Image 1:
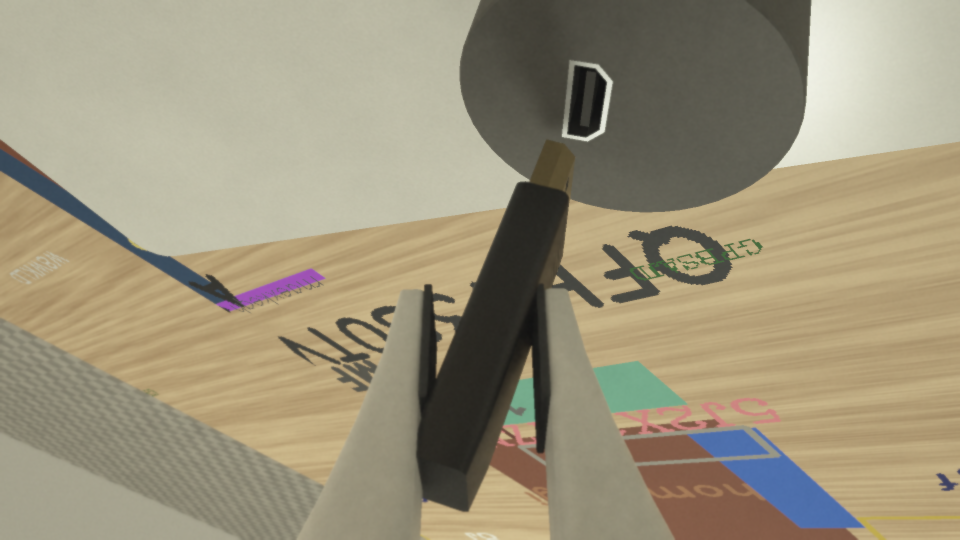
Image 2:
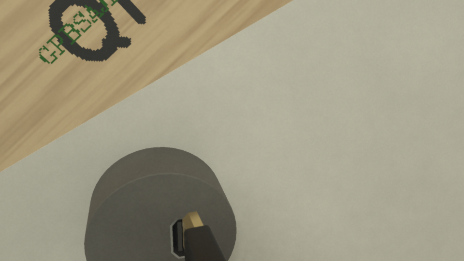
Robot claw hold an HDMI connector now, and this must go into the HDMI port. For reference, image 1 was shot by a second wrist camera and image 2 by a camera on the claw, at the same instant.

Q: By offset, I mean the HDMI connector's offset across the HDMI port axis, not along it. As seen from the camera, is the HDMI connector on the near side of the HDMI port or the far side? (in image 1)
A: far
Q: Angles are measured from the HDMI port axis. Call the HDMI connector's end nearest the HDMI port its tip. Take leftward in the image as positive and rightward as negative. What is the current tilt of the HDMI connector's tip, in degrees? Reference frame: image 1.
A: -5.1°
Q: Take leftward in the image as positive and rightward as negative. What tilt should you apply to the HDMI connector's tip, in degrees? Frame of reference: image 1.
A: 5.1°
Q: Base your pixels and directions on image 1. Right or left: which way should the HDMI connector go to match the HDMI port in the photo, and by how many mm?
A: Right, 1.6 mm
